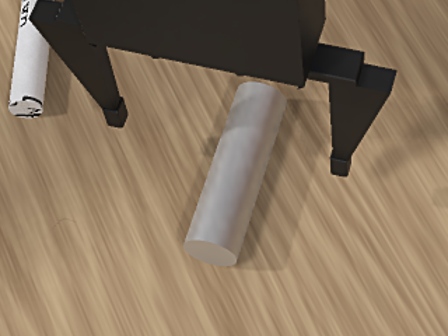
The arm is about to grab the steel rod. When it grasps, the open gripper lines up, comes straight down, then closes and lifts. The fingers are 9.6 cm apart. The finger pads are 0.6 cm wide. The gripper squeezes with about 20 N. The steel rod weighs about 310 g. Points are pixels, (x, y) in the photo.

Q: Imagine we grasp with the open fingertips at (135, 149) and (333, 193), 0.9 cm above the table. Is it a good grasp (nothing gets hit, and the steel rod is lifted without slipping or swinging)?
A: Yes
